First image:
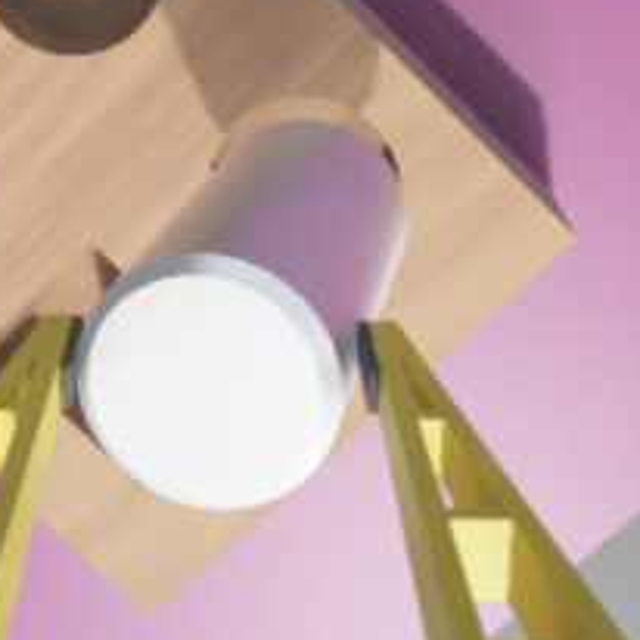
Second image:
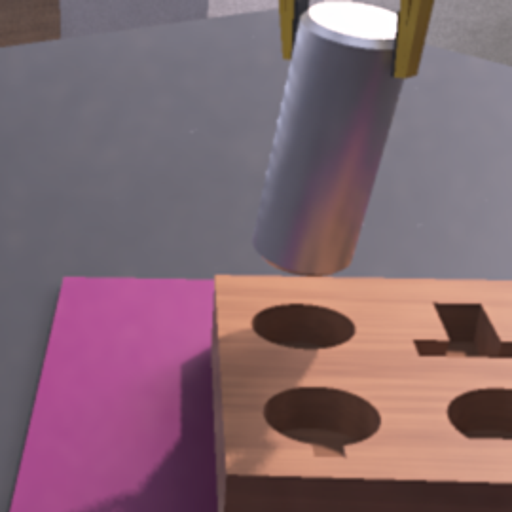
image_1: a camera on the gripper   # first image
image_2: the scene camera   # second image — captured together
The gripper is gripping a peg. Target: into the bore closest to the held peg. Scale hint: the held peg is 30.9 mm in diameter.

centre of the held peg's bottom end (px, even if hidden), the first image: [308, 212]
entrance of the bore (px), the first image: [303, 190]
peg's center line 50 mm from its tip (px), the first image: [240, 326]
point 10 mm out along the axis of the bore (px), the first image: [303, 207]
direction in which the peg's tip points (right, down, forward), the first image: [0.23, -0.22, 0.95]
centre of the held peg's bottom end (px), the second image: [300, 253]
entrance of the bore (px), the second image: [303, 325]
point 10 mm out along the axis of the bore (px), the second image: [306, 297]
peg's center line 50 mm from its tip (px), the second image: [341, 94]
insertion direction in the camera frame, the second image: [0.01, 0.84, 0.55]
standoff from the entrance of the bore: 25.3 mm
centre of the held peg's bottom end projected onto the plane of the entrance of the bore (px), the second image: [293, 328]
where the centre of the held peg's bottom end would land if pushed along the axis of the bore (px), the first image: [309, 169]
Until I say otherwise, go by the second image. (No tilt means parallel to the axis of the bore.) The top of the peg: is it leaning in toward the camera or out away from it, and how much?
In toward the camera, 6 degrees
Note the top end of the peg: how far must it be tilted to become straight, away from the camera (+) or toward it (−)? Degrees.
6°
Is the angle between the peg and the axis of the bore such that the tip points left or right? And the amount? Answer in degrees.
left, 8°
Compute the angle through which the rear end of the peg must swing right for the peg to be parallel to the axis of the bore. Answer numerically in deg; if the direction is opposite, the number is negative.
-8
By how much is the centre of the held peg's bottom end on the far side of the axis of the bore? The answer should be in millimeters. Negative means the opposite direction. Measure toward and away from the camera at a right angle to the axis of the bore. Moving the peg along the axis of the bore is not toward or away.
-2.4
